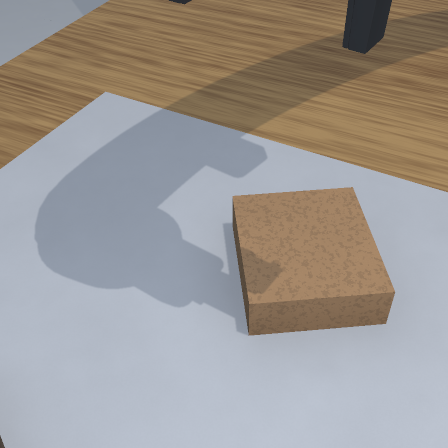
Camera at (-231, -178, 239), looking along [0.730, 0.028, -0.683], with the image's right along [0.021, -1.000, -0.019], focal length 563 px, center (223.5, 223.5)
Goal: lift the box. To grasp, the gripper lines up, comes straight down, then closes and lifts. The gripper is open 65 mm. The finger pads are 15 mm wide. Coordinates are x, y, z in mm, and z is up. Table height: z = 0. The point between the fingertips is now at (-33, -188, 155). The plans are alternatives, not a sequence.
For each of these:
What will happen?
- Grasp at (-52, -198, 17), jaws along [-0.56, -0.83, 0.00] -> It slips out as the fingers close.
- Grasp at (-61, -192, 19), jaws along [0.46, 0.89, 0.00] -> It slips out as the fingers close.
